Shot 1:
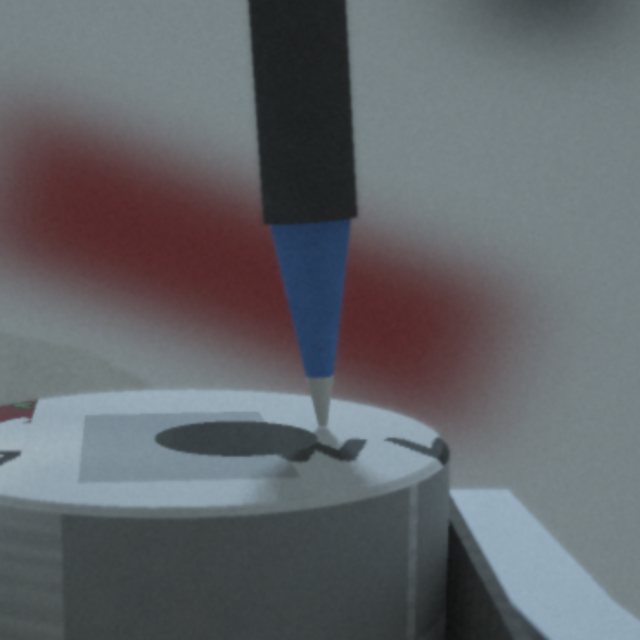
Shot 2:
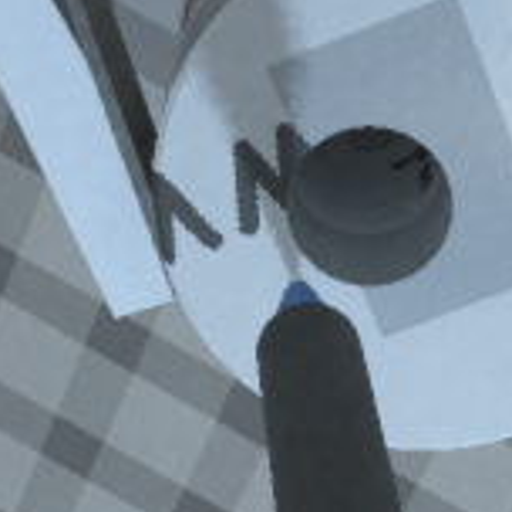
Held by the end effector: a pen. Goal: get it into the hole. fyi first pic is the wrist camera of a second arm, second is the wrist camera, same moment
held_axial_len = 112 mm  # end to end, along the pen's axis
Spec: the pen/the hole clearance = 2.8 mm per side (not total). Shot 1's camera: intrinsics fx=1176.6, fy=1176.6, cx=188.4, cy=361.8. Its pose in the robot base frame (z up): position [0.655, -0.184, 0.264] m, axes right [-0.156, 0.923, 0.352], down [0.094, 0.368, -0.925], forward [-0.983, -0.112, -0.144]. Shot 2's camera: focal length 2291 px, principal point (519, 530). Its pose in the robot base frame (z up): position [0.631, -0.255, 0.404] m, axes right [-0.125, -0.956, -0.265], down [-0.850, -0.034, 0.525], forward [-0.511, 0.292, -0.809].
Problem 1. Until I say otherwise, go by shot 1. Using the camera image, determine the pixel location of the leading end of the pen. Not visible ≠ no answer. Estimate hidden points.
(322, 425)

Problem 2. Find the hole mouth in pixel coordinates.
(235, 437)

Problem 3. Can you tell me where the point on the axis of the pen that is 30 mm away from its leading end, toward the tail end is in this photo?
(300, 63)

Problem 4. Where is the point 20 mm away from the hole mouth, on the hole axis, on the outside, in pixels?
(235, 190)

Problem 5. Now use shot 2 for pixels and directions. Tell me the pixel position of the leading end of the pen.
(295, 277)

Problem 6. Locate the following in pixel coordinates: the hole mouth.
(369, 207)

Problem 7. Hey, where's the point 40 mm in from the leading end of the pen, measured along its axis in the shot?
(331, 474)

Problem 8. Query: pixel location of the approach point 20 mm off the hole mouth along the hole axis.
(376, 298)

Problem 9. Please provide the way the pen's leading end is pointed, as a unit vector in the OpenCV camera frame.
[-0.15, -0.42, 0.90]

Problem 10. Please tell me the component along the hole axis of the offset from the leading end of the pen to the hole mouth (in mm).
0.2 mm

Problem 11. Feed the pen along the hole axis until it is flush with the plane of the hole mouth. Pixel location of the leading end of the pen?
(295, 276)

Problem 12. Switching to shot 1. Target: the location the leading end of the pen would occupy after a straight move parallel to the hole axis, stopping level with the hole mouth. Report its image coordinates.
(322, 427)

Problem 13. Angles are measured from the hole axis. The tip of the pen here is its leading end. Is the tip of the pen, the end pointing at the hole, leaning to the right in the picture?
Yes

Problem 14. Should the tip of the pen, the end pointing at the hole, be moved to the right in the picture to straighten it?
No

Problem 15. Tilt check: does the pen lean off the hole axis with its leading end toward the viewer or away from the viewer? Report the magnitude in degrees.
Away, 1°

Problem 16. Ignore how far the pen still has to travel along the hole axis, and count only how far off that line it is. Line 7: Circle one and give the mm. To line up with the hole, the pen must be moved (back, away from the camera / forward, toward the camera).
Forward, toward the camera, 4.2 mm

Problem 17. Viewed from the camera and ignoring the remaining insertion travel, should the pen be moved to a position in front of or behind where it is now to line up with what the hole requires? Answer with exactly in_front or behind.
in_front

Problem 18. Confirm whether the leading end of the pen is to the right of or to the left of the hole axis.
Right
